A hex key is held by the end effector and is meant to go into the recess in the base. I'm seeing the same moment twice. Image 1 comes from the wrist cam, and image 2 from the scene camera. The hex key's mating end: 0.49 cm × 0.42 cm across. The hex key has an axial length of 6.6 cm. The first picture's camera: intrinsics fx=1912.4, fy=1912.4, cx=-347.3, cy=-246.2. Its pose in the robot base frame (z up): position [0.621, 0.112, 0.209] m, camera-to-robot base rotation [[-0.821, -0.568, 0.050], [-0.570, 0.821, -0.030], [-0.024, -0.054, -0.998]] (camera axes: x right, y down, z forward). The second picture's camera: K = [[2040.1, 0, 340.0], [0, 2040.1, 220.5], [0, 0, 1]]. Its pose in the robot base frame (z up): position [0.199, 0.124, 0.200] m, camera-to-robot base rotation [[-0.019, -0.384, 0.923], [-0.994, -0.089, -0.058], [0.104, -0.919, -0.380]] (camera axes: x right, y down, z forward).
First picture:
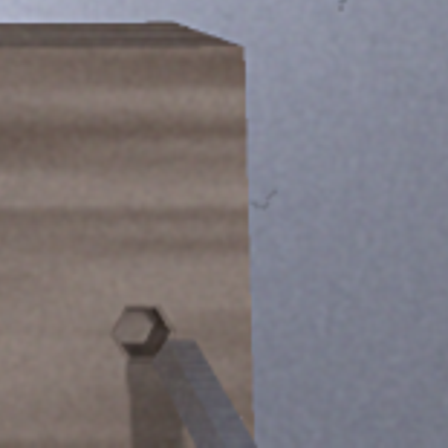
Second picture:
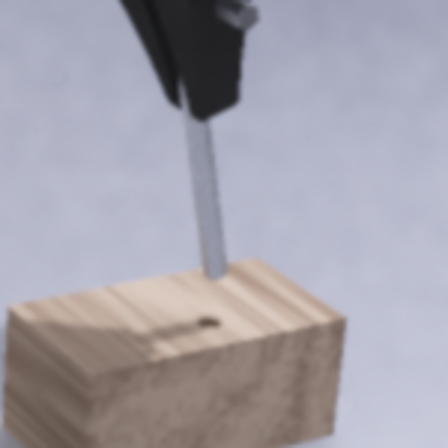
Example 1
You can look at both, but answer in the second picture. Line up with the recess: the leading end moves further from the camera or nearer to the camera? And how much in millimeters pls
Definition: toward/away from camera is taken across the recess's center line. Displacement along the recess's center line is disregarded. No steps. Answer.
0.4 mm further

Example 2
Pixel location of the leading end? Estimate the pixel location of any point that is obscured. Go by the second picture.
[216, 275]

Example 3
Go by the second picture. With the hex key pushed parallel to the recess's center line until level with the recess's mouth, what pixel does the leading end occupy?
[211, 322]

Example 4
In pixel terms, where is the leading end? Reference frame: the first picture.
[178, 360]

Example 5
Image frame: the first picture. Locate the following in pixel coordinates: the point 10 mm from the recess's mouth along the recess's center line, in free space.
[170, 362]

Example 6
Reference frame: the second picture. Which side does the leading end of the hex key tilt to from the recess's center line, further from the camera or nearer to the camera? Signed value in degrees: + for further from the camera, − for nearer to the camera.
+9

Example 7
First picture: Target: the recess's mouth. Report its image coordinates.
[144, 334]

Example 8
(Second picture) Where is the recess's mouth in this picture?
[208, 321]

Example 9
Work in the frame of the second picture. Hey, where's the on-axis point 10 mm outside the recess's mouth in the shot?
[213, 275]

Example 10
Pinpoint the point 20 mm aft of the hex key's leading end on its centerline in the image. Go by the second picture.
[205, 186]

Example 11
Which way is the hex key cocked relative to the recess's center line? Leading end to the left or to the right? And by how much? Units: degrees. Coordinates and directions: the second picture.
10 degrees right

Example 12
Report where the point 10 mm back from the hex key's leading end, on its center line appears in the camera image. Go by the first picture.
[211, 419]

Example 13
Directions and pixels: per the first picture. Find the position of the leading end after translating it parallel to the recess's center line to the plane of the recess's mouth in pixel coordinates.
[151, 331]

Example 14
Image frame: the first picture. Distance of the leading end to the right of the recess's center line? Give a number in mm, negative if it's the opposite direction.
+0.7

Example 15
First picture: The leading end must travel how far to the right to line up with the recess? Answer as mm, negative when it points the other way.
-0.7
